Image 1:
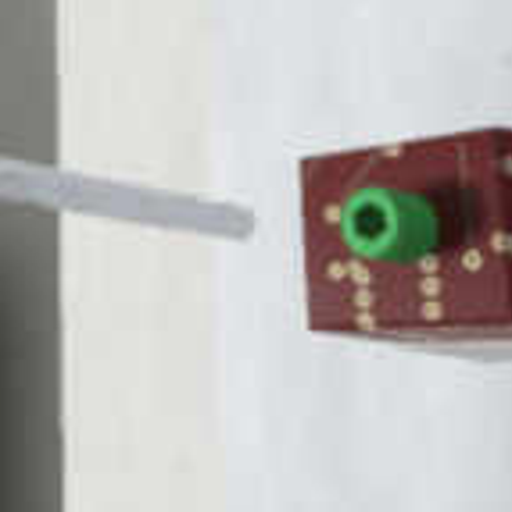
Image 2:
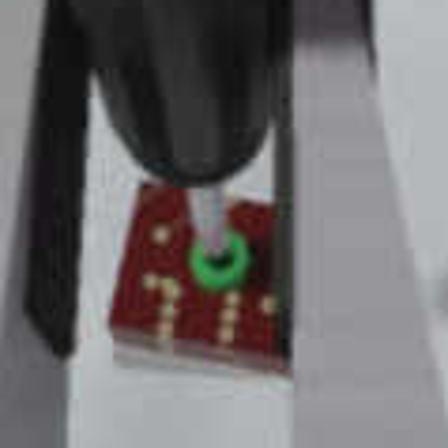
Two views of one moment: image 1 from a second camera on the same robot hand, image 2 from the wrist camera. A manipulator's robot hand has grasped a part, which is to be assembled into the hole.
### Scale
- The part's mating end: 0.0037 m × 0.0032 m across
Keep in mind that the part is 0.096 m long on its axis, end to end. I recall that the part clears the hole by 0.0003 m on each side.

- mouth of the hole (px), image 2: (220,255)
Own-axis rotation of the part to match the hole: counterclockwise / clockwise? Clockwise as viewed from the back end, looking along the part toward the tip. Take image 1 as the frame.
clockwise
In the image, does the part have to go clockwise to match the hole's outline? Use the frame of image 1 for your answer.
Yes.
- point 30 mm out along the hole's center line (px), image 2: (214,192)
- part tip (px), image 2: (213,242)
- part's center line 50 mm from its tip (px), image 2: (192,97)
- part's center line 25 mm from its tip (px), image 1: (40,186)
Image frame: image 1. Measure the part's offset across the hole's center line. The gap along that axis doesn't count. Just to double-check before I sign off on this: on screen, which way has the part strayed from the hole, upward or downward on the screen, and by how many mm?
Downward, 2.6 mm
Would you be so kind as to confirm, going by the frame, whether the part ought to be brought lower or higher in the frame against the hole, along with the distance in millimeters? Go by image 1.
Higher, 2.6 mm
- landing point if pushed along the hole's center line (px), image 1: (373,247)
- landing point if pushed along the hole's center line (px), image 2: (217,276)
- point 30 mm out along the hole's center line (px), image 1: (150,179)
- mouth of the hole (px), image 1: (369,221)
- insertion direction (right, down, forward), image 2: [-0.01, 0.45, 0.90]
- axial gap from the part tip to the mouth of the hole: 18.2 mm
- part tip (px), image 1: (244,224)
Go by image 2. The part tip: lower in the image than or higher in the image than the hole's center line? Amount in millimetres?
lower, 2.7 mm
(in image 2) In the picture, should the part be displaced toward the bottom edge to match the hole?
No
